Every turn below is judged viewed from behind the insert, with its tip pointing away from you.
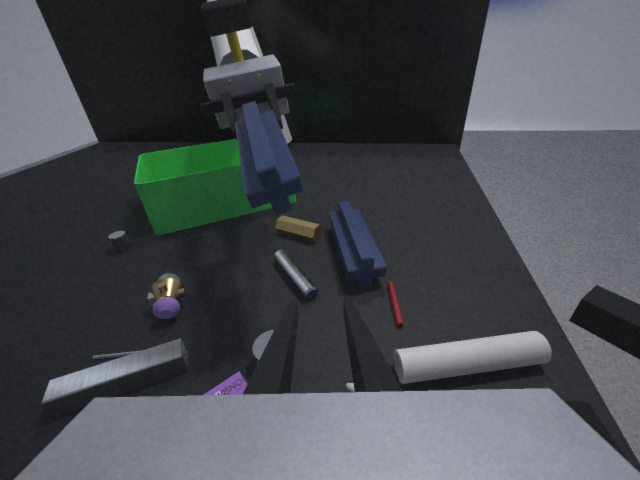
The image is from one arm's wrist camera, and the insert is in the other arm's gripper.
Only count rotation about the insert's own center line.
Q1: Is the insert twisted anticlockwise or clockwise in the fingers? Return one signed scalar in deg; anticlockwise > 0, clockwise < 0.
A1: -6
